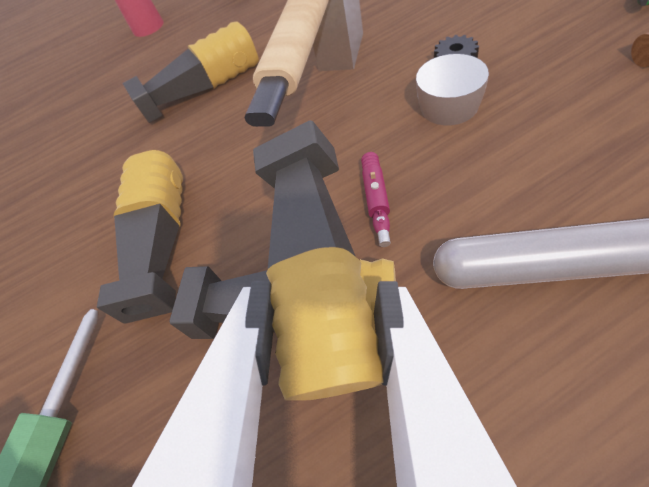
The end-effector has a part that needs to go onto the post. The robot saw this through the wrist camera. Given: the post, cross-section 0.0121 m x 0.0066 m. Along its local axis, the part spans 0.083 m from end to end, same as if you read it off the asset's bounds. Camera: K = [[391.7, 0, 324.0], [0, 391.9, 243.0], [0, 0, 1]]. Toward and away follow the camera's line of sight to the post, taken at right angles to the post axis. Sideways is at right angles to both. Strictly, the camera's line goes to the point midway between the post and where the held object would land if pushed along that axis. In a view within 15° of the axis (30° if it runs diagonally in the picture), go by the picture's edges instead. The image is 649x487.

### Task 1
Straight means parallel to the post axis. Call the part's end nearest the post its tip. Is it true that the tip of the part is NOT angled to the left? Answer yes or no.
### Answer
no

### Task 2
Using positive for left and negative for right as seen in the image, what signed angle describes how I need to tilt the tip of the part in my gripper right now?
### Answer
-21.2°

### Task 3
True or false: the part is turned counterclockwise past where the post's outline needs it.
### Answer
True

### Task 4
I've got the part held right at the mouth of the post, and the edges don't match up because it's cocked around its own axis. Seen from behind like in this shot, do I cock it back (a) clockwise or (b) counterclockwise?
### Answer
a

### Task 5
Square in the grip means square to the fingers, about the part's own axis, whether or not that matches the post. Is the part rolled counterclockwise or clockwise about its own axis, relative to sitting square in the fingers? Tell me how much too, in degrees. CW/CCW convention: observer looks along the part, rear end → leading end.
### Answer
Counterclockwise, 26.9 degrees

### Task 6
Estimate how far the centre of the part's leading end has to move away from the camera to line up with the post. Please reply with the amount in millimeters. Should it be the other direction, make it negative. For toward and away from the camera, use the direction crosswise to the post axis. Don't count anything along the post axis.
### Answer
6.6

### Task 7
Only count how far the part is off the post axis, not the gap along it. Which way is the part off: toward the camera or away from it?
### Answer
Toward the camera, 6.6 mm.

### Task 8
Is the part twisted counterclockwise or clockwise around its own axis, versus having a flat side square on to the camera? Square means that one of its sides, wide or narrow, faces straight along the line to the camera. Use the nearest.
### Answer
Counterclockwise

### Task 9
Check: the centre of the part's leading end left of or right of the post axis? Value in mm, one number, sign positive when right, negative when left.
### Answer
15.4

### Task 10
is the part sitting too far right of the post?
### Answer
yes
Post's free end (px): (259, 119)
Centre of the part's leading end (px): (294, 148)
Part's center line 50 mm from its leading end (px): (316, 278)
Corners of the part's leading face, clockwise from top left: (251, 149), (311, 118), (335, 148), (280, 174)
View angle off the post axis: 46.3 degrees
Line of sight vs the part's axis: 50.0 degrees
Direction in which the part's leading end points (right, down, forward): [-0.17, -0.88, 0.44]

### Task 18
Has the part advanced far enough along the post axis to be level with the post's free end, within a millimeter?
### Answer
No
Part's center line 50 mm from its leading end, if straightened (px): (253, 272)
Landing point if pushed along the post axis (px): (302, 124)
